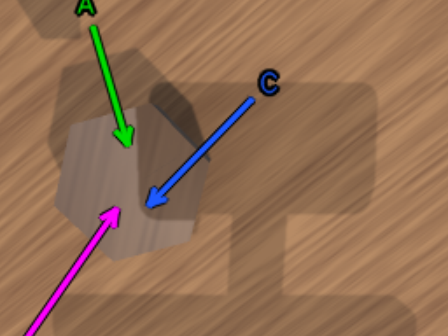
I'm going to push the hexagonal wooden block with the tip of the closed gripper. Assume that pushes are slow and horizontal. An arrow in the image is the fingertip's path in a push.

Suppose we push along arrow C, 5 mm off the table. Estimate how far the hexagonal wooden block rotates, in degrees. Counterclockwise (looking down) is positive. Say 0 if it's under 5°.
-43
